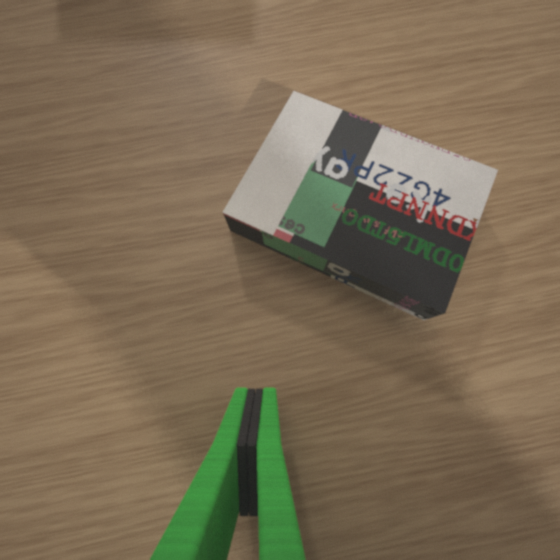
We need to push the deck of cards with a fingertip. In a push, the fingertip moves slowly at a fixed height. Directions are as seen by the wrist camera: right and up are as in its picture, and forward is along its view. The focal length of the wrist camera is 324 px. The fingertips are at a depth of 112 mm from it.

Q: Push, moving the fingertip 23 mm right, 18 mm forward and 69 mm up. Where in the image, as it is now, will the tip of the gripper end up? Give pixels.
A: (317, 227)

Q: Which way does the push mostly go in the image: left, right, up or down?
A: up

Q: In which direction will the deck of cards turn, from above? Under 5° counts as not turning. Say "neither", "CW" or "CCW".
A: CW
